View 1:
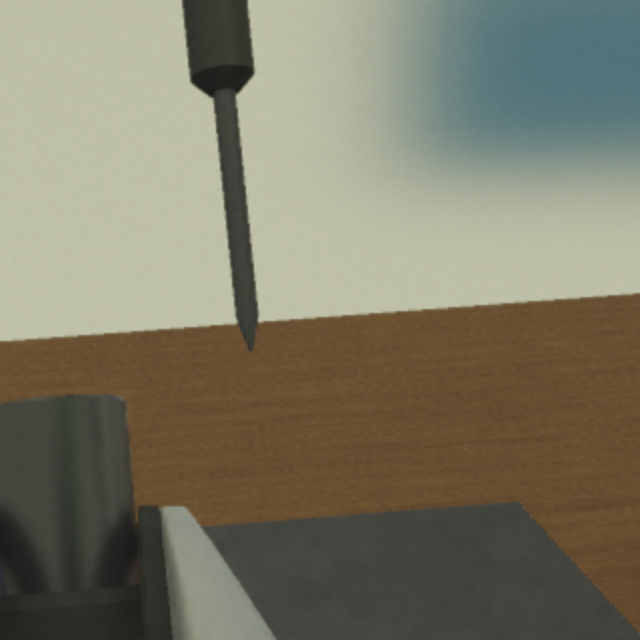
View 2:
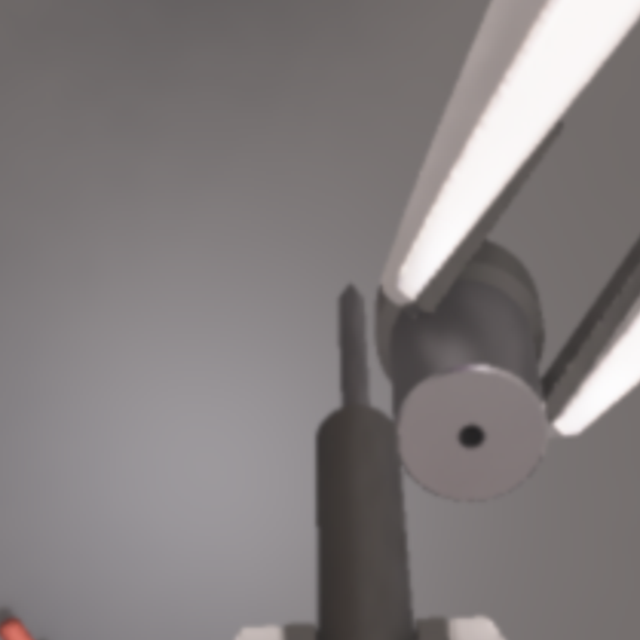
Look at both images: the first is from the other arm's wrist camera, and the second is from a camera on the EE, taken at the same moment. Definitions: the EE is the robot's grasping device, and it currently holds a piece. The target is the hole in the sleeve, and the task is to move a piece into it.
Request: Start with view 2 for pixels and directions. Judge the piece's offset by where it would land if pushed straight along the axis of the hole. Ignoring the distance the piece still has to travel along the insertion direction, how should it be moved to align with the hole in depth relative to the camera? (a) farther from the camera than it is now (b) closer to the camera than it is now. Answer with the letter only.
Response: a

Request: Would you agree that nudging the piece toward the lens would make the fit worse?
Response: Yes

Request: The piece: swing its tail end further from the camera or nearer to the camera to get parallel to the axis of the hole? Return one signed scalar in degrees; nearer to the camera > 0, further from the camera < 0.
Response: 1.0

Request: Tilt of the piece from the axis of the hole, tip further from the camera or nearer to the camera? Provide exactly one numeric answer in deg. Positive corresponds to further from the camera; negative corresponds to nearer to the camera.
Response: -1.0

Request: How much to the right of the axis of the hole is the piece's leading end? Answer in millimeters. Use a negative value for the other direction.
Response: -11.1

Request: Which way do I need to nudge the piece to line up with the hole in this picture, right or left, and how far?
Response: Right, 11.1 mm

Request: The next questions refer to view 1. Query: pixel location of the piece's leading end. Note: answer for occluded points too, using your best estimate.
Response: (250, 351)

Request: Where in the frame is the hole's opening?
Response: (55, 404)

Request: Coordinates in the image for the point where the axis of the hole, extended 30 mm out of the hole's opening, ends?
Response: (33, 141)

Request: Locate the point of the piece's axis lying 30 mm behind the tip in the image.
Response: (222, 80)

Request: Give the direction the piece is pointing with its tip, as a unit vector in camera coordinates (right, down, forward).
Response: [0.10, 0.99, -0.01]

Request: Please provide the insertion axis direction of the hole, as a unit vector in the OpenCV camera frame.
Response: [0.08, 1.00, -0.01]

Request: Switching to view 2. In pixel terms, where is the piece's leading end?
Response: (350, 284)

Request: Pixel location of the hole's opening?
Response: (471, 436)

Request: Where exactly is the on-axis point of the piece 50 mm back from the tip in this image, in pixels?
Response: (363, 567)

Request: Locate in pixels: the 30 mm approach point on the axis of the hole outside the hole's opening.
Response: (489, 594)

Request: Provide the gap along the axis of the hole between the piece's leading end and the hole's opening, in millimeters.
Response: 3.5 mm

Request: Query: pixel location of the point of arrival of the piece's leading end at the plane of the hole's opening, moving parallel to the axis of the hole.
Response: (349, 269)

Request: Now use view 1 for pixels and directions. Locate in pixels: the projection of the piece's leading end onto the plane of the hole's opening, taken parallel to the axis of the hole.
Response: (253, 383)
